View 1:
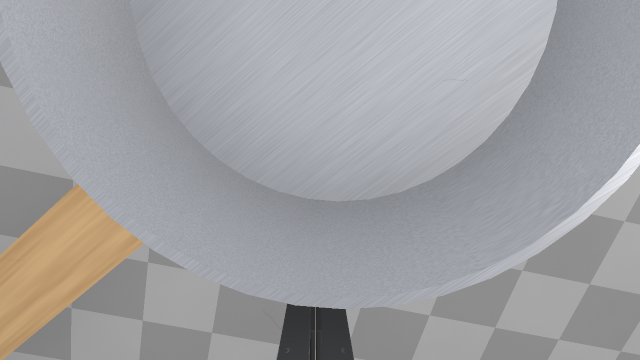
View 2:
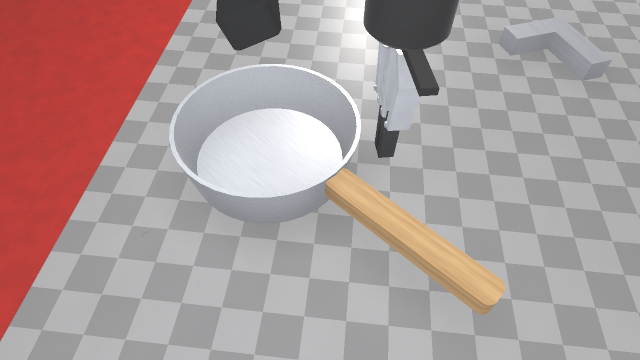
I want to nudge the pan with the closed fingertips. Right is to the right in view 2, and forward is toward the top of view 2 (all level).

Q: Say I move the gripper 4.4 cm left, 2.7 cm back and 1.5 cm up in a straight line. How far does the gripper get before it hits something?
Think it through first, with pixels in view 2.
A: Path of the gripper's tip: (383, 149) to (334, 161)
Height above the table: 1.2 cm to 2.6 cm
After 2.1 cm, a finger hits the pan at (360, 126).
Answer: About 2.1 cm
